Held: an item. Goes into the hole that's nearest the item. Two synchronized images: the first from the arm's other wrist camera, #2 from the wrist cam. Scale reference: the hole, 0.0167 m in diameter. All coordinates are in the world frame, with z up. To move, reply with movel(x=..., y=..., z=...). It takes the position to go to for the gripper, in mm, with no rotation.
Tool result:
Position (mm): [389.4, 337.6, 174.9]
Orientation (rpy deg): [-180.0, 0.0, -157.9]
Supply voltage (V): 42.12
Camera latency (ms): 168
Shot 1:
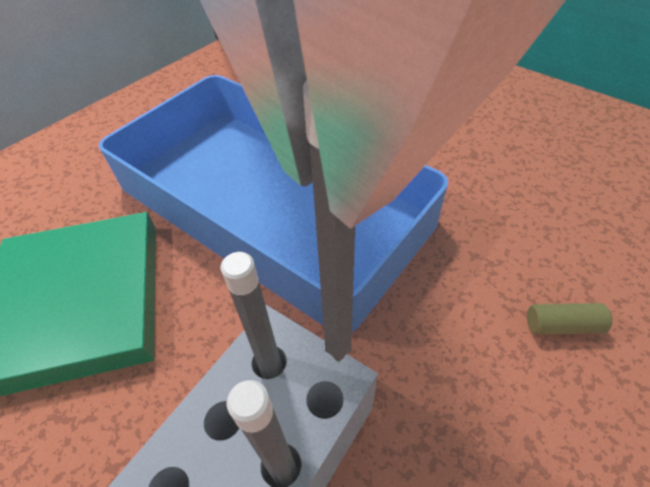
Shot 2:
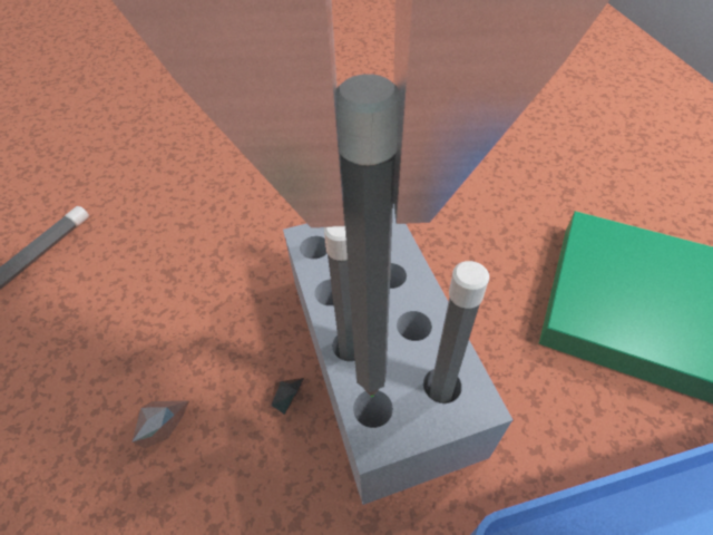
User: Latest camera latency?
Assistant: 168 ms
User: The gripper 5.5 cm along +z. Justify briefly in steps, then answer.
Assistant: Now at [389.4, 337.6, 174.9]
Move by [0.0, 0.0, 55.0]
x: 389.4 + 0.0 = 389.4
y: 337.6 + 0.0 = 337.6
z: 174.9 + 55.0 = 229.9
=> movel(x=389.4, y=337.6, z=229.9)
